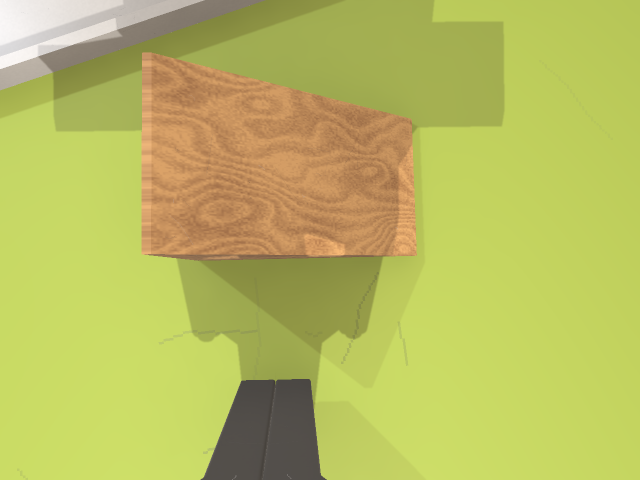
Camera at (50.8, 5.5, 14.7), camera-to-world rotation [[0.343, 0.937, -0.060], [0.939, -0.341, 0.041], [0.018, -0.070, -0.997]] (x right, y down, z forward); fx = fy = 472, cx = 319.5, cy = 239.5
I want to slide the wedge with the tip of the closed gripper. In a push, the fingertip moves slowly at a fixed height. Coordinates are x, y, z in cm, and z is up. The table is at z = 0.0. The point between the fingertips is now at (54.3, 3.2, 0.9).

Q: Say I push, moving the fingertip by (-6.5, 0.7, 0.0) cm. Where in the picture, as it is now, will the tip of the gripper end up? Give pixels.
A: (223, 196)

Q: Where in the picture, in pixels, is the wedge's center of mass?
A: (269, 180)

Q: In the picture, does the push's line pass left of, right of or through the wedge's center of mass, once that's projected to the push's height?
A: Left of it

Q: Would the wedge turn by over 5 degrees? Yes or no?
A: Yes

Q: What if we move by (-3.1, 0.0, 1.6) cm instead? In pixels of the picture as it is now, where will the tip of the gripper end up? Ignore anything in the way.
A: (231, 320)
